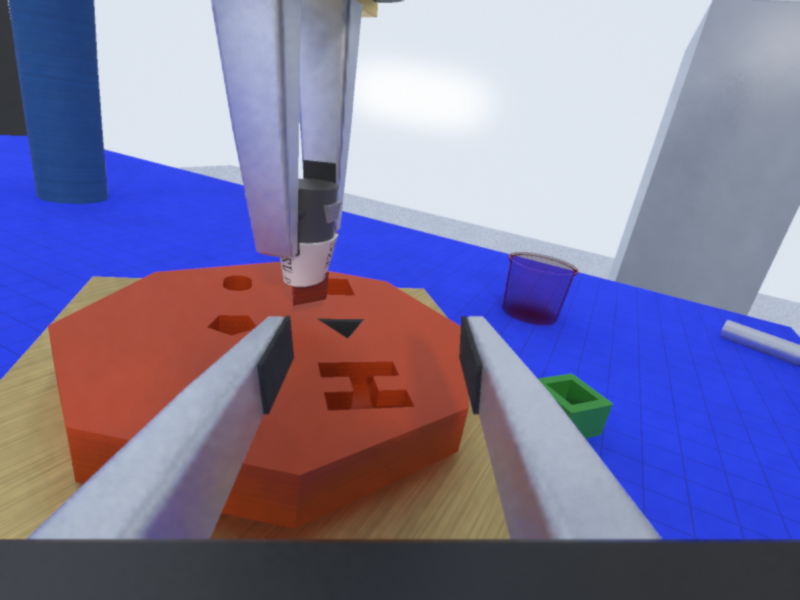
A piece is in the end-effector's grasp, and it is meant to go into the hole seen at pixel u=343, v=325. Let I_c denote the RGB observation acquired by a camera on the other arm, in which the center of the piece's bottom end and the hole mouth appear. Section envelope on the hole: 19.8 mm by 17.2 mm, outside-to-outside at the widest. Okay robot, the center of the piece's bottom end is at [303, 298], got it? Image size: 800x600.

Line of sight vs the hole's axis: 64°
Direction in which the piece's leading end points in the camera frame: [-0.15, 0.91, 0.38]
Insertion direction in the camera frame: [-0.15, 0.91, 0.38]
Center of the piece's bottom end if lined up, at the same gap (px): [345, 303]
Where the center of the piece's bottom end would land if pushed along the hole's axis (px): [302, 321]
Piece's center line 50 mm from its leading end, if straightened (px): [312, 186]
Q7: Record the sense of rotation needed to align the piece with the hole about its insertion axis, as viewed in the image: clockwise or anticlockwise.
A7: anticlockwise
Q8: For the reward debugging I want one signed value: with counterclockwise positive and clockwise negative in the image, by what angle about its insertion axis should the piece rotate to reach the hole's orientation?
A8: 32°
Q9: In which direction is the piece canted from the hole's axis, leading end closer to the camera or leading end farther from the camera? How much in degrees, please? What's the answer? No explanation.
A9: 0°
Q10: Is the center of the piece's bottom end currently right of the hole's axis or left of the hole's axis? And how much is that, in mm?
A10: Left, 18.8 mm
